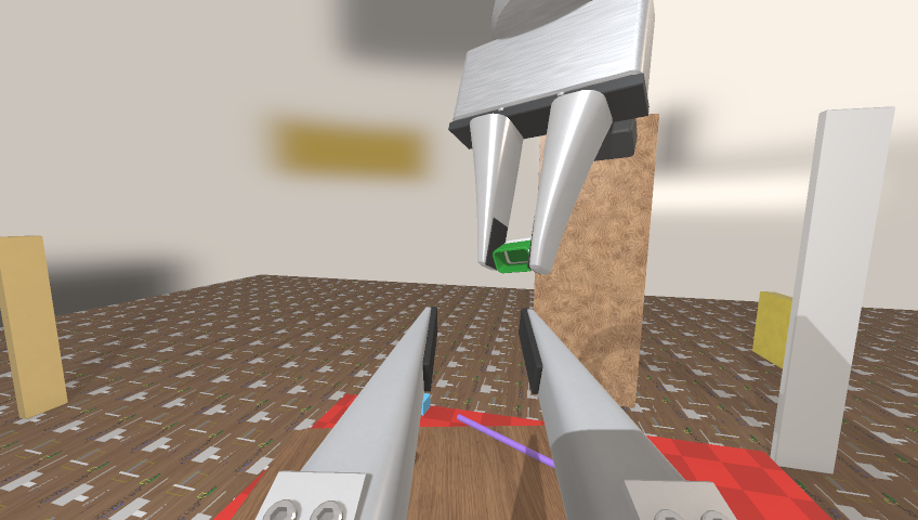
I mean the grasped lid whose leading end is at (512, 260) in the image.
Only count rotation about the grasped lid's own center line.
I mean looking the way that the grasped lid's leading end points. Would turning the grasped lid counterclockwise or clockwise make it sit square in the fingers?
Counterclockwise
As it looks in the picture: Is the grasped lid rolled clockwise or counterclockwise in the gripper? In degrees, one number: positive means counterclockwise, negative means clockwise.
8
